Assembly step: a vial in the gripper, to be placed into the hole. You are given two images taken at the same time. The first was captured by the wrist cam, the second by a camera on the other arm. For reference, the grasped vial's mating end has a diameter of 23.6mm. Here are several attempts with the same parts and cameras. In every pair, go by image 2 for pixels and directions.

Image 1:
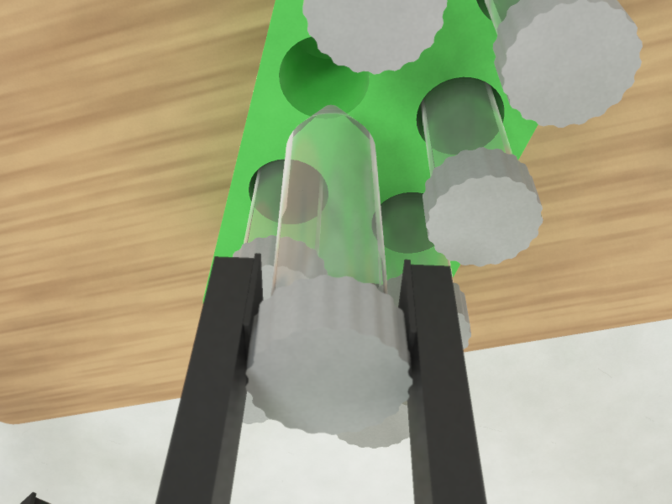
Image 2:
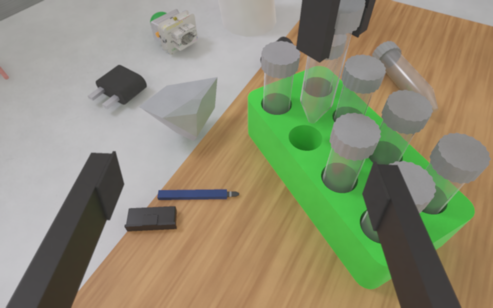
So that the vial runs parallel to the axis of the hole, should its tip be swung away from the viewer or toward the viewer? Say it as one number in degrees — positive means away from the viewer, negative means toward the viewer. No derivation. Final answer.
1.4
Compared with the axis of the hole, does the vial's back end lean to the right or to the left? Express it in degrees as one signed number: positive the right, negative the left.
0.4
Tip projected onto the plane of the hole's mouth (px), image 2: x=308, y=136

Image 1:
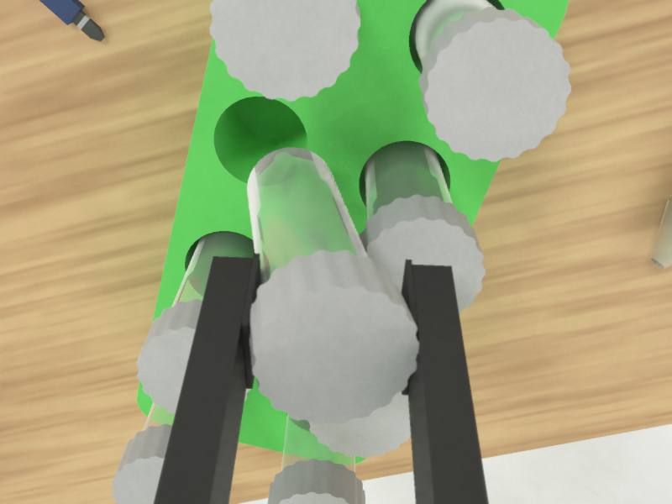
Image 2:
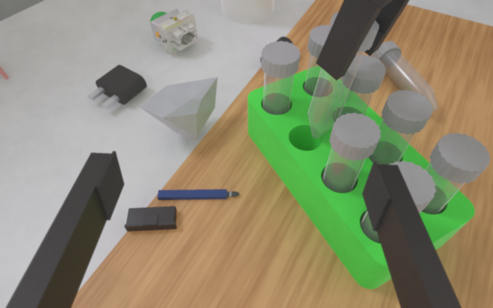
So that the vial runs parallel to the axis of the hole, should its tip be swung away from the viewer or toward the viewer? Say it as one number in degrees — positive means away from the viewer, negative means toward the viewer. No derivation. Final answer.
9.1
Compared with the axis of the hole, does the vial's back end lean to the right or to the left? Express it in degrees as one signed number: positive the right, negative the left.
4.7
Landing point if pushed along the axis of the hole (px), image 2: x=315, y=136

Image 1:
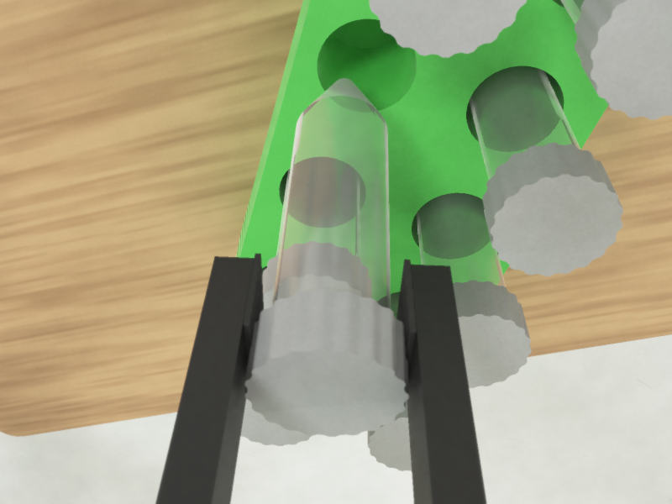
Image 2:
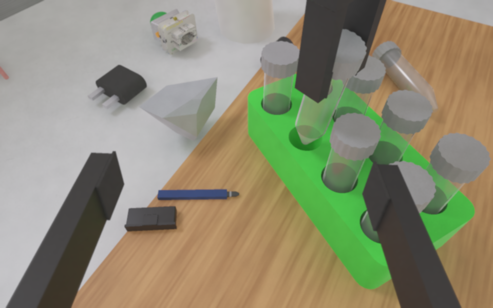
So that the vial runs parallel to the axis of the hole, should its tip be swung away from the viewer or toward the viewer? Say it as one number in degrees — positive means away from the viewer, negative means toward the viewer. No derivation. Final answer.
-4.3
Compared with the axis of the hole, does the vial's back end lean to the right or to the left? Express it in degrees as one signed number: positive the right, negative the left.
5.2
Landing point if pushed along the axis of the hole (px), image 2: x=304, y=144
